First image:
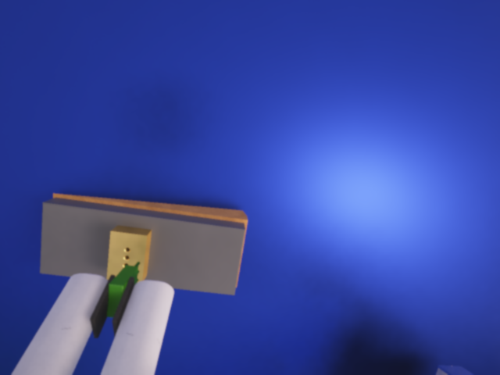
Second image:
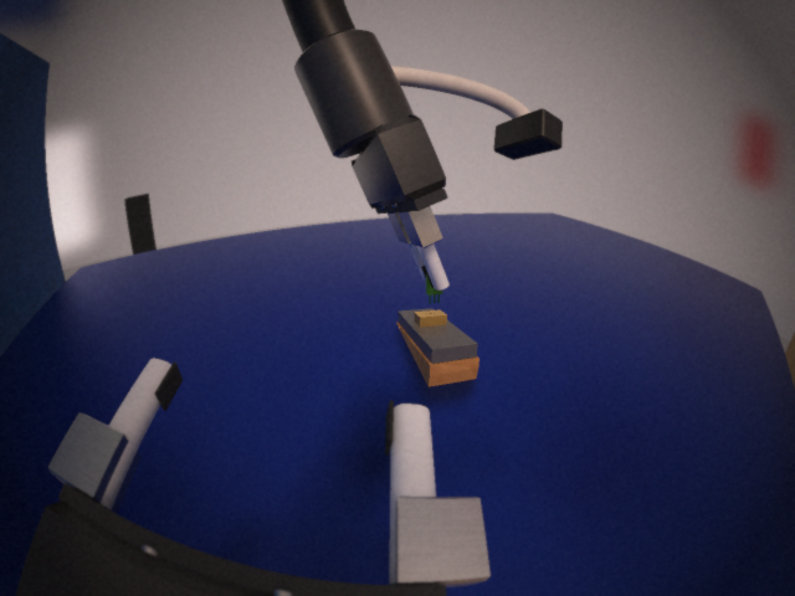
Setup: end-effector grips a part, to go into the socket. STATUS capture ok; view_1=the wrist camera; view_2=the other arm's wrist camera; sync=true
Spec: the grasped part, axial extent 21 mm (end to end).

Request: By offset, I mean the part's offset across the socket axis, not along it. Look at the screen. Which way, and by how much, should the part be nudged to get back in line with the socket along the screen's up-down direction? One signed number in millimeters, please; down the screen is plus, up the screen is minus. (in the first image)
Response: -1.3 mm
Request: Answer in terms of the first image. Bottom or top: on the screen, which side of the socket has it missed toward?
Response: bottom
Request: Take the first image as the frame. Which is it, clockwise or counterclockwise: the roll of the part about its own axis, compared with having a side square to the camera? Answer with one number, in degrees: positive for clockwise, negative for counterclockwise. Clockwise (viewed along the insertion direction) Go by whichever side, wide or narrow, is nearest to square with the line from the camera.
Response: -29
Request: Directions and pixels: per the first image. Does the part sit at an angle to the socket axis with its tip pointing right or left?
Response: Right
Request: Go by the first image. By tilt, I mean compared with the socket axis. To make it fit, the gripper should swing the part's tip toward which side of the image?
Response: Left
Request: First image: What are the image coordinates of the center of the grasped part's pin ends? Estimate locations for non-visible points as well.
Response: (137, 271)
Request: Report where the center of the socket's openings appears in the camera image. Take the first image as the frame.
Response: (126, 257)
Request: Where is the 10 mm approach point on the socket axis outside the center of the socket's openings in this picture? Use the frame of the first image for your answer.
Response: (117, 268)
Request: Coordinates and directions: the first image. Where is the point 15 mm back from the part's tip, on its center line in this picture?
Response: (122, 291)
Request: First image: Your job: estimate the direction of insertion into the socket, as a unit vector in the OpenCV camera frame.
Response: [-0.06, -0.19, 0.98]
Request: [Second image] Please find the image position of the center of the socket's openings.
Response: (430, 313)
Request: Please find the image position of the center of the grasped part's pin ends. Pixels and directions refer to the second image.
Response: (434, 303)
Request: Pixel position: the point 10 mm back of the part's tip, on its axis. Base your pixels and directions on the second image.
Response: (434, 289)
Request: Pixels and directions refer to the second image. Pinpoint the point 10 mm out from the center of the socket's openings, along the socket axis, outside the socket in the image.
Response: (430, 300)
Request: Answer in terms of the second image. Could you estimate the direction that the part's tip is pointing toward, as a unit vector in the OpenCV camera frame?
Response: [0.01, 0.98, 0.21]
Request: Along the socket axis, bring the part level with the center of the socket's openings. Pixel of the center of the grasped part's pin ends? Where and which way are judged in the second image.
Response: (433, 316)
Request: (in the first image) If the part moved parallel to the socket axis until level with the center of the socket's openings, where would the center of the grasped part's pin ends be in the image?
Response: (144, 260)
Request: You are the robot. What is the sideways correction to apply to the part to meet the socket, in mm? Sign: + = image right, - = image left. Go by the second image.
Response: -2.6 mm
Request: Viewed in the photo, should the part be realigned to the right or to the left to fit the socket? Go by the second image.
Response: Left
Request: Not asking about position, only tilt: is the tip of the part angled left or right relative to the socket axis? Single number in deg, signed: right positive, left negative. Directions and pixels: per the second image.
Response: +1
